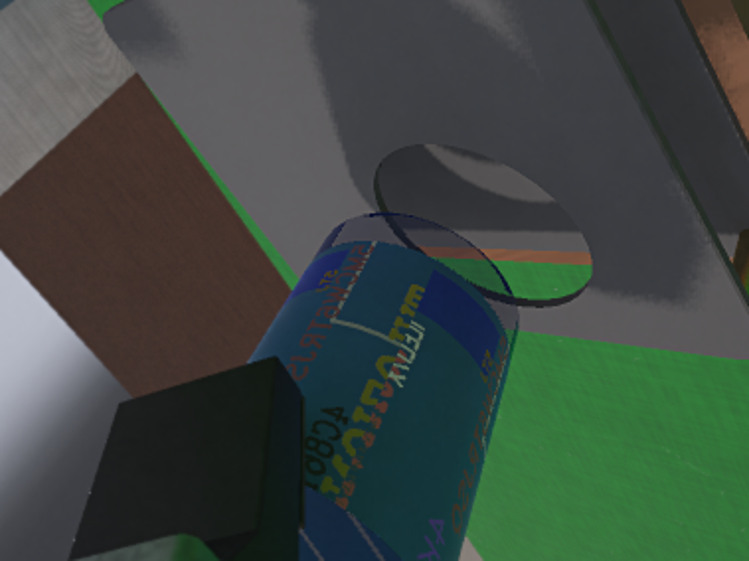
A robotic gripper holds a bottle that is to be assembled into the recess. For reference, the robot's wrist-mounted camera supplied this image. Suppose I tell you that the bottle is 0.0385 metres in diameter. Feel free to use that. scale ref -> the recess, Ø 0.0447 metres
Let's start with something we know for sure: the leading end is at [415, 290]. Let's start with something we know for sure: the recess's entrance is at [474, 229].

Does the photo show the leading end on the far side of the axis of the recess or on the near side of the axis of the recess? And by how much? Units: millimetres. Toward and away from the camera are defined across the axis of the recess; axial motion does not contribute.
3 mm to the far side
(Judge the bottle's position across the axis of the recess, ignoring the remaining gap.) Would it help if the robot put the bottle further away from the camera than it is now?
No
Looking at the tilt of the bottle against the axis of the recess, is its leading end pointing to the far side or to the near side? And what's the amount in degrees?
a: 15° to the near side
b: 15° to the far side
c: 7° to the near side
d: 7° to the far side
b
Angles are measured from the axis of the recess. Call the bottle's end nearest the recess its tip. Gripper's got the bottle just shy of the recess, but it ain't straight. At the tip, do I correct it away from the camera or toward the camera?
Toward
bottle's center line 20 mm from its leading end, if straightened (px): [363, 380]
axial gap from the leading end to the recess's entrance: 17 mm
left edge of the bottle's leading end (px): [334, 245]
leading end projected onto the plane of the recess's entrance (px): [453, 225]
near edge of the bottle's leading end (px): [446, 229]
